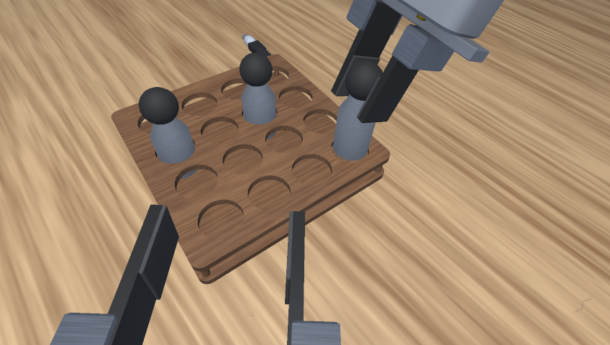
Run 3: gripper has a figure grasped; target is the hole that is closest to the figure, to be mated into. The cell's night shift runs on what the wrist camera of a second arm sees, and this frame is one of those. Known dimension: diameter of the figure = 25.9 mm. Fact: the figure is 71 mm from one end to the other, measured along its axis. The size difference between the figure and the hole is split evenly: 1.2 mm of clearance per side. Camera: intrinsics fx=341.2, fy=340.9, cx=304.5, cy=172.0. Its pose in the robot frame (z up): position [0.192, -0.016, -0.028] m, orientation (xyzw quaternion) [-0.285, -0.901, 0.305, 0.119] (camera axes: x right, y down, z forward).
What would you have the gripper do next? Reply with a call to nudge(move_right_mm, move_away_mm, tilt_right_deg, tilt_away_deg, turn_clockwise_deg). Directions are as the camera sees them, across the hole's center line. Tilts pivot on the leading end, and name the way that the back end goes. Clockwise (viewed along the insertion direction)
nudge(0.0, 0.0, 0, 0, 0)

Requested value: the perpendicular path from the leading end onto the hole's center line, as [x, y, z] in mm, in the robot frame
[0.0, 0.0, 0.0]

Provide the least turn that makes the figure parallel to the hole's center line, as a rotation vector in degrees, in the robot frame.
[0, 0, 0]

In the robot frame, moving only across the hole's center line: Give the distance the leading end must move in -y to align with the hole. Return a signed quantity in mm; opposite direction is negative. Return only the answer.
0.0

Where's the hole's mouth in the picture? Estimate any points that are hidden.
[350, 148]

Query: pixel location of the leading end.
[350, 147]

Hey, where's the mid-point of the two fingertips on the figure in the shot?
[358, 106]

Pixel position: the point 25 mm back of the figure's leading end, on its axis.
[355, 122]

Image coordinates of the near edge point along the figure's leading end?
[347, 160]

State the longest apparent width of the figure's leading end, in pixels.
34

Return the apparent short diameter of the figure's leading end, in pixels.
24

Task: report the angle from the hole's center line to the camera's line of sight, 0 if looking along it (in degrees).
43.3

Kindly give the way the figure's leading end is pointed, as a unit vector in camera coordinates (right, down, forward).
[-0.04, 0.62, 0.79]

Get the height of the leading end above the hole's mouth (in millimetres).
0.8

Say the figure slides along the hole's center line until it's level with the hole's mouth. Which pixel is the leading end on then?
[350, 148]

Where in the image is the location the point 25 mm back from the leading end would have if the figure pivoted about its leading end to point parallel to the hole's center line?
[355, 122]

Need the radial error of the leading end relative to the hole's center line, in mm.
0.0
